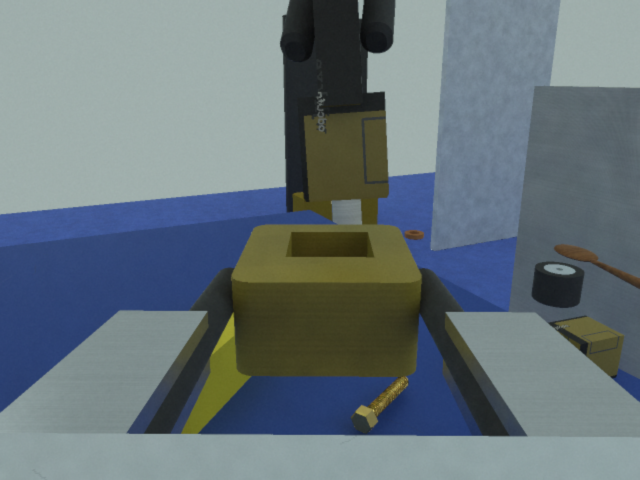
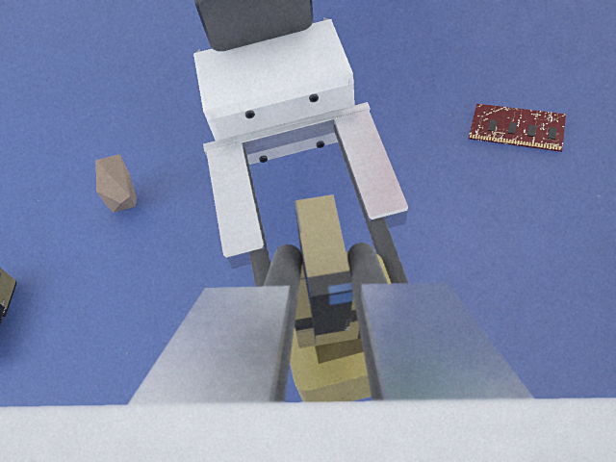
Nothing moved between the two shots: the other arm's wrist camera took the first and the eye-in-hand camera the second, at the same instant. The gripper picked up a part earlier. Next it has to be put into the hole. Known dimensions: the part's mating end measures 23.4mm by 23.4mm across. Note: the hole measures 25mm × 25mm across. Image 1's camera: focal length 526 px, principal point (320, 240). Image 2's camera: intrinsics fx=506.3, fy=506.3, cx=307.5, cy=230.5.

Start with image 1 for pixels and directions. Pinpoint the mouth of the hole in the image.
(329, 243)
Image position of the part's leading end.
(347, 197)
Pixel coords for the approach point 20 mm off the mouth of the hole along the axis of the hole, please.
(330, 178)
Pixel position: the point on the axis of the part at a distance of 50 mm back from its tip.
(338, 19)
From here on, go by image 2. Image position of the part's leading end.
(324, 314)
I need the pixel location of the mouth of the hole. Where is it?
(341, 327)
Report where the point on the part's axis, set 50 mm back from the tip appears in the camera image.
(323, 260)
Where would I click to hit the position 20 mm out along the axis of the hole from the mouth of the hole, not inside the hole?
(337, 304)
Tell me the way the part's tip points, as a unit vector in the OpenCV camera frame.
[0.04, 0.47, 0.88]
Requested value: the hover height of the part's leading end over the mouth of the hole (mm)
14.4 mm
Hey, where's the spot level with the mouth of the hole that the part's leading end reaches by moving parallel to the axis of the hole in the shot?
(328, 330)
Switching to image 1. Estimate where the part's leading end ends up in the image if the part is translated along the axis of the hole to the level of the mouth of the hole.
(347, 243)
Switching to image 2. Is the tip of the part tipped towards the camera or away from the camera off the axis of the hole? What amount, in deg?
away, 9.0°
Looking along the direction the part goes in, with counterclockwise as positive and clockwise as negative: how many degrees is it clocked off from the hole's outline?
-4.1°
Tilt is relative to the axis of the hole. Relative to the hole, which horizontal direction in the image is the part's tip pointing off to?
Left
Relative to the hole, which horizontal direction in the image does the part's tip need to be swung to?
Right
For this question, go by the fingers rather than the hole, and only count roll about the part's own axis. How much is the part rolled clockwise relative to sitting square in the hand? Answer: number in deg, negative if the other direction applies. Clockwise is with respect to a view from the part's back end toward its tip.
-8.6
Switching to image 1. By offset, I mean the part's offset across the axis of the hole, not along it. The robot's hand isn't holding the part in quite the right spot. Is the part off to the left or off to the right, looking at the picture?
It's off to the right.
